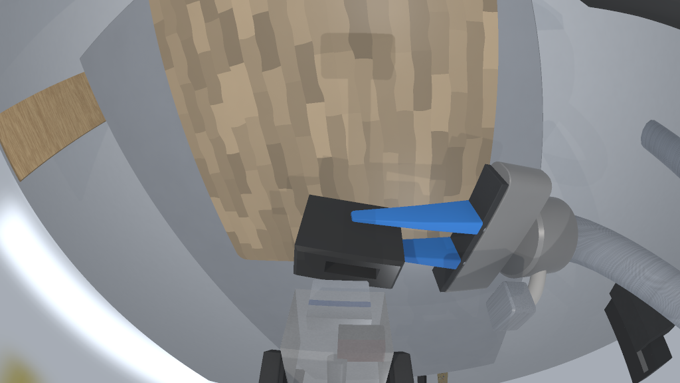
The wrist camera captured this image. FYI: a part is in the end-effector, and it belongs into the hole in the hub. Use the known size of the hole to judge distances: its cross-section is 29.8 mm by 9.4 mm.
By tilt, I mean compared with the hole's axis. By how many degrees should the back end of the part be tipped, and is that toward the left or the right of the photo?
2°, toward the left.
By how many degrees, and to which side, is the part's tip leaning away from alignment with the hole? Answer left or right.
2 degrees, left
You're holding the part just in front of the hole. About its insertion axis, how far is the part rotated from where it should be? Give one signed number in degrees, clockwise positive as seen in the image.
-8°
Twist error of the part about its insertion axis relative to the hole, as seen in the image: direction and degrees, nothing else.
counterclockwise 8°
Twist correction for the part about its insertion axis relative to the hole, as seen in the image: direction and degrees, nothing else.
clockwise 8°
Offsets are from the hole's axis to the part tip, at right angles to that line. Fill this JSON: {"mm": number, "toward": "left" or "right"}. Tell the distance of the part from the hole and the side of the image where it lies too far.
{"mm": 5.3, "toward": "left"}
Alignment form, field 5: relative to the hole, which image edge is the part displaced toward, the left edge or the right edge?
Left edge
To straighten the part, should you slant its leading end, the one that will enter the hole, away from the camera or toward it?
toward
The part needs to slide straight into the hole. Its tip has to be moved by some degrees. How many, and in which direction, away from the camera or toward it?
15 degrees, toward the camera.
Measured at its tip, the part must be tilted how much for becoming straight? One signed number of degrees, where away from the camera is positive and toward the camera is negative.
-15°
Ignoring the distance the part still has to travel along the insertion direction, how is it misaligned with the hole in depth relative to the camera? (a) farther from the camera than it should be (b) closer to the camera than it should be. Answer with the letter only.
a
